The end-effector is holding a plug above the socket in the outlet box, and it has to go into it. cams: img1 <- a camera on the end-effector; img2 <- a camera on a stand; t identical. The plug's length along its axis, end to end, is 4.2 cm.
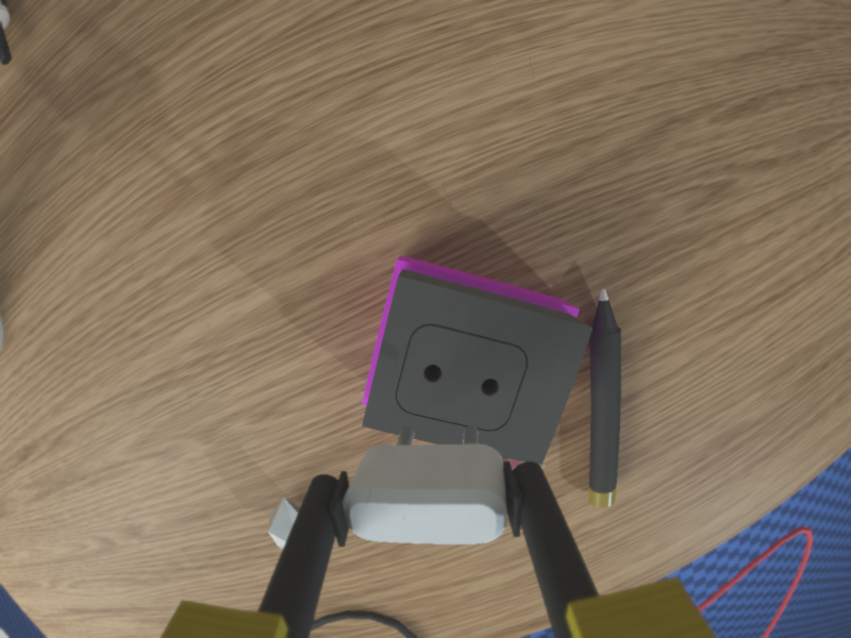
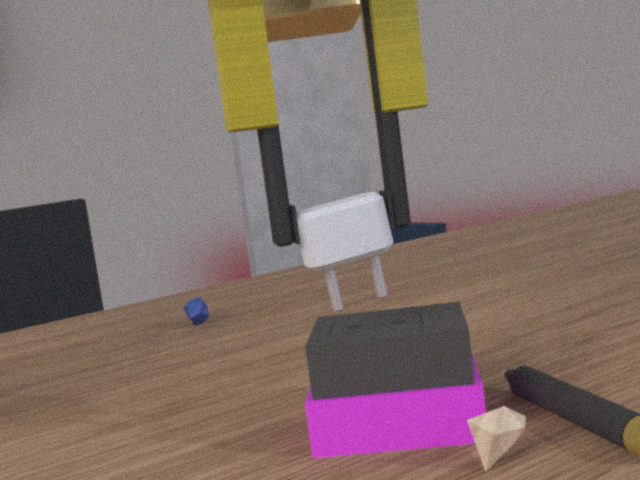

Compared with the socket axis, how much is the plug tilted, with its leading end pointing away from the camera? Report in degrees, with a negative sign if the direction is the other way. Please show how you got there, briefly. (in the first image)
Leading end at [439, 432]
30 mm back along its center line: [428, 492]
If it were straight, that would be at [442, 488]
The difference has a component of 2.0 px further from the camera
At about 3.39 px/mm, that's 2.0 / 3.39 = 0.6 mm
Its rear end leans asin(0.6 / 30) = 1° that way, so its leading end points nearer to the camera
Final answer: -1
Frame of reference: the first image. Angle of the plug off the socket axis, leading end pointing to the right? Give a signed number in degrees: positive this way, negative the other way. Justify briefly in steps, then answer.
Leading end at [439, 432]
30 mm back along its center line: [428, 492]
If it were straight, that would be at [442, 488]
The difference has a component of 15.1 px to the left
At about 4.23 px/mm, that's 15.1 / 4.23 = 3.6 mm
Its rear end leans asin(3.6 / 30) = 7° that way, so its leading end points to the right
Final answer: +7
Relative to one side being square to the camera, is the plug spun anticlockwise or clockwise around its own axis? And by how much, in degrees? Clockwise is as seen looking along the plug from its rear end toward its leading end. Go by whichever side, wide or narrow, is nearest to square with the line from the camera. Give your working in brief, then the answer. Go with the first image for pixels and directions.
Across its leading end, its midline runs from [400, 432] to [478, 431]
Square to the camera, that would run from [401, 425] to [477, 438]
So it's rolled about 13° anticlockwise
Final answer: Anticlockwise, 13 degrees
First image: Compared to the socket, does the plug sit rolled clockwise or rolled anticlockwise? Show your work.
Across its leading end, its midline runs from [400, 432] to [478, 431]
Matched to the socket, that would run from [401, 421] to [476, 441]
So it's rolled about 19° anticlockwise
Final answer: Anticlockwise
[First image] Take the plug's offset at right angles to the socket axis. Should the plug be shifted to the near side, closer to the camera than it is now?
Yes
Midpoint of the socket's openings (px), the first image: [461, 380]
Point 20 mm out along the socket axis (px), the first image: [467, 405]
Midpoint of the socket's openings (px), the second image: [375, 324]
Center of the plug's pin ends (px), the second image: [360, 303]
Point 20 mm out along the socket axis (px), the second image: [370, 277]
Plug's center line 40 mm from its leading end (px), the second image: [337, 207]
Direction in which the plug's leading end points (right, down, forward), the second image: [0.24, 0.96, 0.17]
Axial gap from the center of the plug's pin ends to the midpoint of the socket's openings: 12.4 mm
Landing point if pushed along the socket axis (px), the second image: [364, 333]
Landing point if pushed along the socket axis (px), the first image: [438, 414]
